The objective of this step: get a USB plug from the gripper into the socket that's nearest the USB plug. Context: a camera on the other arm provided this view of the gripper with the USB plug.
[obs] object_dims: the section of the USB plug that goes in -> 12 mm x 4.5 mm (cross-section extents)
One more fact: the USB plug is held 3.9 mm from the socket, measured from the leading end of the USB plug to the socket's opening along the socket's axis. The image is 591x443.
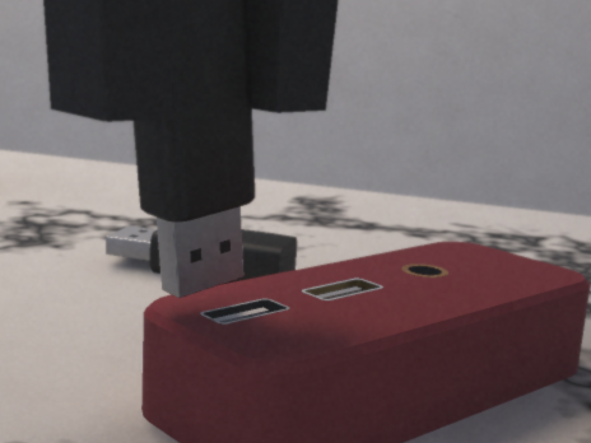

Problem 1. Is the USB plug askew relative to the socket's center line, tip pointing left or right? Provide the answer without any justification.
Right
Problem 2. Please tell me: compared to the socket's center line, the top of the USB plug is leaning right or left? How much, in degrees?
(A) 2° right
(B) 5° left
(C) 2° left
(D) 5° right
B
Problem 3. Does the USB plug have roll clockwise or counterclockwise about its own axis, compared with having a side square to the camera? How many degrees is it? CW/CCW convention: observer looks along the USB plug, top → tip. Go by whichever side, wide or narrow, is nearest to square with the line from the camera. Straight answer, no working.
36° counterclockwise
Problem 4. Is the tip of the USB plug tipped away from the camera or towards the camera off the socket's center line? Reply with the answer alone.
Away
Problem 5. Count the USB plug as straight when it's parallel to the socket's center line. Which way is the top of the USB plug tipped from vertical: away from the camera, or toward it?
toward
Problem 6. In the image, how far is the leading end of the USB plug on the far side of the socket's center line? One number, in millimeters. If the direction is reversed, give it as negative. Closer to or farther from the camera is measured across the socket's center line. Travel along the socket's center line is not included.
0.1
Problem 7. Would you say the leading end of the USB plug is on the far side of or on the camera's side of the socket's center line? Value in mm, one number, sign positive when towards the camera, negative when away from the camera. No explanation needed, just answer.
-0.1
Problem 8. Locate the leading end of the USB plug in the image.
(203, 283)
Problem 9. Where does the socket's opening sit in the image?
(245, 310)
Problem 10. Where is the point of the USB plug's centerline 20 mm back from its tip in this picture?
(195, 151)
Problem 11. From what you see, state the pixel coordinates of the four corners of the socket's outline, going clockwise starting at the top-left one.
(201, 313), (266, 299), (288, 308), (222, 323)
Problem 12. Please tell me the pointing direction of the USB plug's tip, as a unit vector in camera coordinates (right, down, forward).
[0.05, 0.95, 0.32]
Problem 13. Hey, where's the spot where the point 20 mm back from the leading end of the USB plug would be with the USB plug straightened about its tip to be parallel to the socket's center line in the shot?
(208, 149)
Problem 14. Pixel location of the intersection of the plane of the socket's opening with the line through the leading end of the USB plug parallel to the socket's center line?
(202, 308)
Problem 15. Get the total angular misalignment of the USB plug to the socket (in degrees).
7
